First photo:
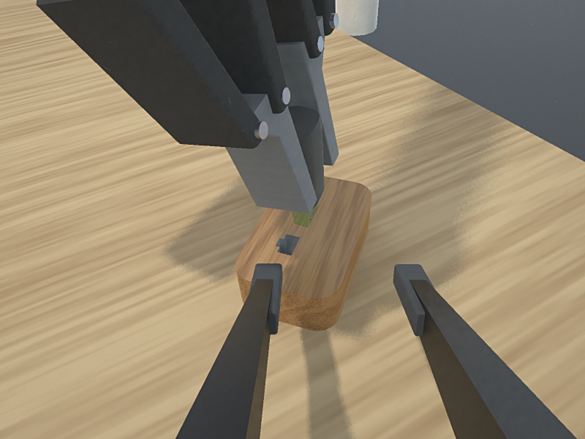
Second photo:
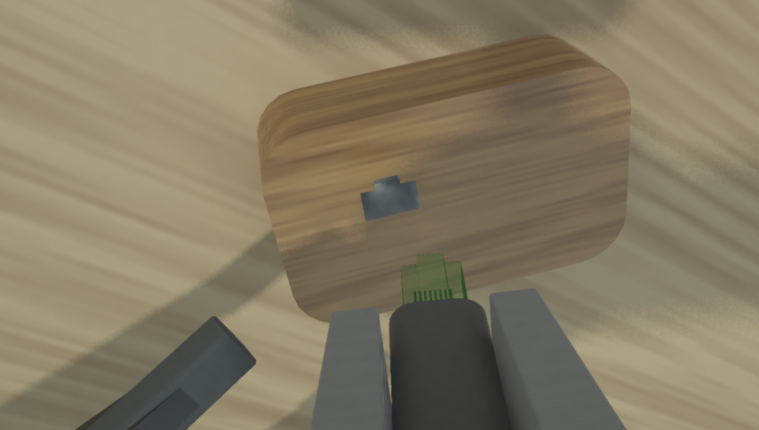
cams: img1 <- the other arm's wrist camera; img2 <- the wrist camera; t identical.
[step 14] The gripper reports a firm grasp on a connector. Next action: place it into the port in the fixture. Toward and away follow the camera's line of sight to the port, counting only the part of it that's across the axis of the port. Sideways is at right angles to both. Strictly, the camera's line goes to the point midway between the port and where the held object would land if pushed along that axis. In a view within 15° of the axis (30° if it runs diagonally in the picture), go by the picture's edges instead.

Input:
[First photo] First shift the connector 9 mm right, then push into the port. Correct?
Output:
No. That move goes the wrong way. Tilt the connector's tail end 2.9° right and 10.3° away from the camera, pivoting on its tip. Roll it 3.5° counterclockwise, as seen from its tail end. Move the connector 9 mm left. Then guide it straight in.

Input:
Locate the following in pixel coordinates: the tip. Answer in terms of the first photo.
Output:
(306, 215)

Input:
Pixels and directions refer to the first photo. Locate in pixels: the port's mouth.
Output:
(288, 244)

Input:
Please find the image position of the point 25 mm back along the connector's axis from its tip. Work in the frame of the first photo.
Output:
(302, 177)

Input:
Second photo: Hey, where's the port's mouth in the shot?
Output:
(390, 200)

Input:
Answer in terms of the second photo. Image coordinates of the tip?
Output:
(431, 275)

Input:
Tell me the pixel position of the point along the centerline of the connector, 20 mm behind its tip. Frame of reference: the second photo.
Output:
(440, 349)

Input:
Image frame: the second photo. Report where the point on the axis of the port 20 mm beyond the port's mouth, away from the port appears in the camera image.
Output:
(412, 252)

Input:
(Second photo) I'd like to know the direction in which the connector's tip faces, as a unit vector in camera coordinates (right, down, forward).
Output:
[-0.01, -0.55, 0.84]

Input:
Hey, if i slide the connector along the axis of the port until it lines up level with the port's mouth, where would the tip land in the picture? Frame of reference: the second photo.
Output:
(410, 228)

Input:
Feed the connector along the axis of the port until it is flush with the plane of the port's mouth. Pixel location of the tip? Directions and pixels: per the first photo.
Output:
(307, 243)
